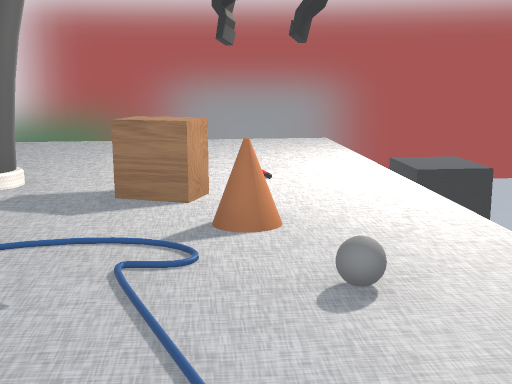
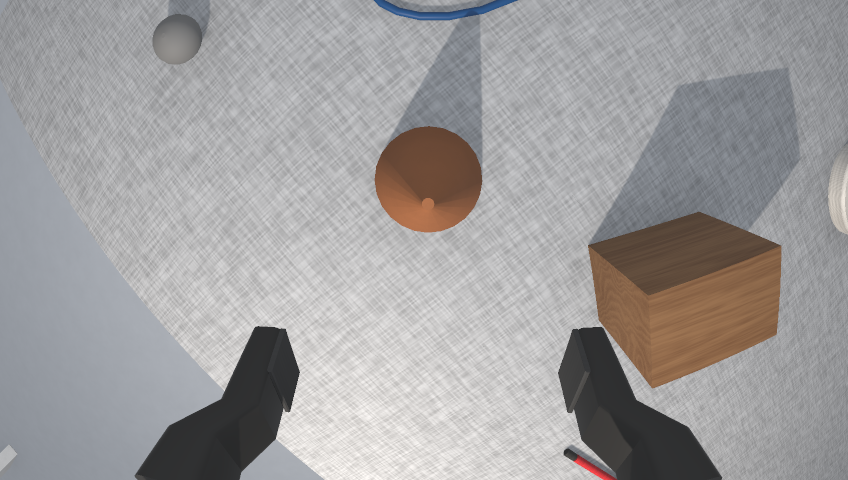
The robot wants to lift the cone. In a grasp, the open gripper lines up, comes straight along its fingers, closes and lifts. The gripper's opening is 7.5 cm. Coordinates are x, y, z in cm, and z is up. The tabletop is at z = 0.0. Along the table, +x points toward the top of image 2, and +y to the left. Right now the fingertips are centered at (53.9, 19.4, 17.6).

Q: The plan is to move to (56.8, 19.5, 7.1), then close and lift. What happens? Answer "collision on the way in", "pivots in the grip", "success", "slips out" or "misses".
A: success

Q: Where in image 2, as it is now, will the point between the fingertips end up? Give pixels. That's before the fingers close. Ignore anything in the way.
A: (428, 187)

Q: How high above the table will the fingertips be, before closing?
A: 7.1 cm

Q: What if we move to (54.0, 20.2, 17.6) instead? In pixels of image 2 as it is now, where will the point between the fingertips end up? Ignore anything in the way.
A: (400, 349)
